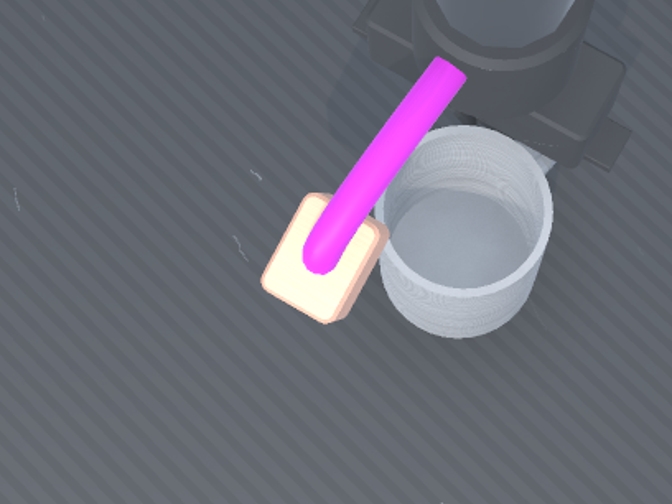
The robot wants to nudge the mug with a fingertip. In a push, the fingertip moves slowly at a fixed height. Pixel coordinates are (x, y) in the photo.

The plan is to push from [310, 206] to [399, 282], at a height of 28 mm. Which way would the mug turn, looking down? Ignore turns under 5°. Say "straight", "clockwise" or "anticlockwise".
anticlockwise
